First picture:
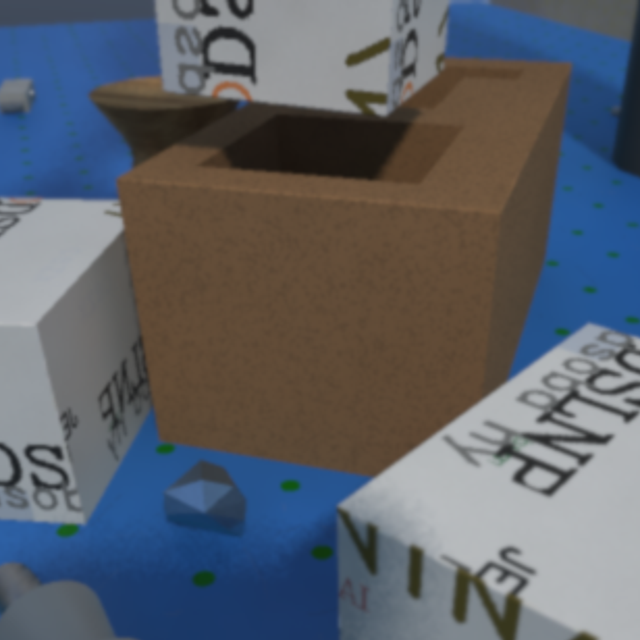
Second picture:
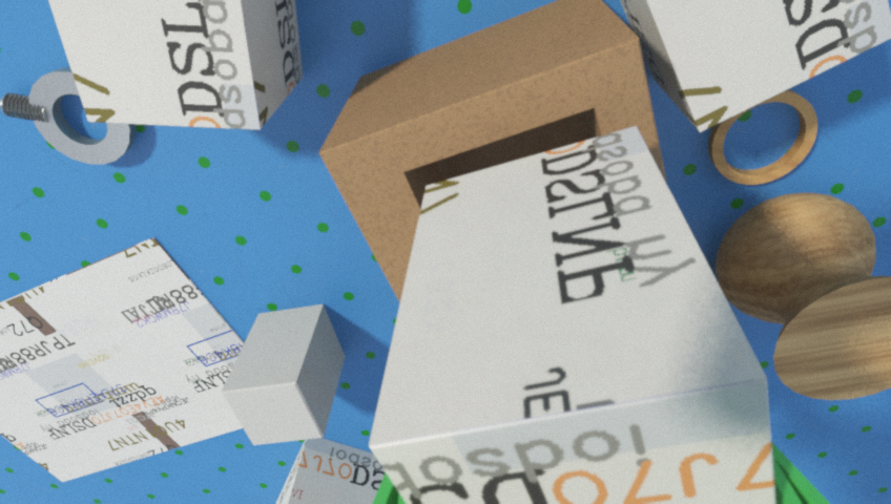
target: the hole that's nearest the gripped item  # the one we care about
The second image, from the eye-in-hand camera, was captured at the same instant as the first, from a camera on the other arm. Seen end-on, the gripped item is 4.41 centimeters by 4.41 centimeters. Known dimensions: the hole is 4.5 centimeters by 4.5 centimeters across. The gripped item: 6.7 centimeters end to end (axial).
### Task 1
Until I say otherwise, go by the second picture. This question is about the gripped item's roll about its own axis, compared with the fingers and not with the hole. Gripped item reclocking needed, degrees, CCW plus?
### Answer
-17°
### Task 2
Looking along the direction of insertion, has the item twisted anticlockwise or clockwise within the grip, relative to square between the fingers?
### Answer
anticlockwise
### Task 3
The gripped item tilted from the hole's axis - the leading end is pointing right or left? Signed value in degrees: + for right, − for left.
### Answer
2
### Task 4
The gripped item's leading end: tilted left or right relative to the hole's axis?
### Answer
Right
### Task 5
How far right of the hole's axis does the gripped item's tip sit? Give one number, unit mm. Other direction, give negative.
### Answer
5.6
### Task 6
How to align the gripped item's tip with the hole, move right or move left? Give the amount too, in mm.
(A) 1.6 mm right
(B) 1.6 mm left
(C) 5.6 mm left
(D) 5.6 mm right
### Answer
C
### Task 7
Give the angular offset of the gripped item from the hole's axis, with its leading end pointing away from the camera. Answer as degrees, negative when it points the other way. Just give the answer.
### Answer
0
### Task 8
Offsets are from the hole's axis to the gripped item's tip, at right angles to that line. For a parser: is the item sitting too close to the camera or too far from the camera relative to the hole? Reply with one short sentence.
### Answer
It is too close to the camera.
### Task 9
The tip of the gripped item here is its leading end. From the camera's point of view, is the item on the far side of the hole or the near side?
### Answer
The near side
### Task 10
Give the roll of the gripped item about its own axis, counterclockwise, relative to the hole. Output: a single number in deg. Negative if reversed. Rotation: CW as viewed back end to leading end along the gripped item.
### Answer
-1
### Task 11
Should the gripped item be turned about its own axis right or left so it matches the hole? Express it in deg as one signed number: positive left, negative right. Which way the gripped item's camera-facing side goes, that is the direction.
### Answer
1
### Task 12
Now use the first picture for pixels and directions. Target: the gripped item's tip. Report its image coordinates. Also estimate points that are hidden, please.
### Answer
(312, 80)
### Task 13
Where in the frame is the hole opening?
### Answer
(339, 144)
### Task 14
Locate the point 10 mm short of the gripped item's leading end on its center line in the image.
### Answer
(312, 25)
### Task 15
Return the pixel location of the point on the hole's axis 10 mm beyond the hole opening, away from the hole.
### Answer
(338, 93)
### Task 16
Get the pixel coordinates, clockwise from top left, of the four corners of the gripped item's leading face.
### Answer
(163, 92), (255, 52), (442, 71), (386, 117)
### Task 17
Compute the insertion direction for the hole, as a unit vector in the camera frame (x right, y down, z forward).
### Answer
[0.01, 0.80, 0.60]
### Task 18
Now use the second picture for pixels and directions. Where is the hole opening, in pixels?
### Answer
(524, 222)
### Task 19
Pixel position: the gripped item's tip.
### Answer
(552, 242)
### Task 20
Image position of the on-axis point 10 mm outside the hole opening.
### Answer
(527, 244)
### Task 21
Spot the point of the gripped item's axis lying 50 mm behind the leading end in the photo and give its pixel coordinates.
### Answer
(577, 422)
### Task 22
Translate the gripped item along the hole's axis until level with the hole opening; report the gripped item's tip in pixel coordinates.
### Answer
(546, 215)
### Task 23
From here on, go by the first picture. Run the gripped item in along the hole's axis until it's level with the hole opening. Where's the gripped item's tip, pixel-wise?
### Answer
(314, 142)
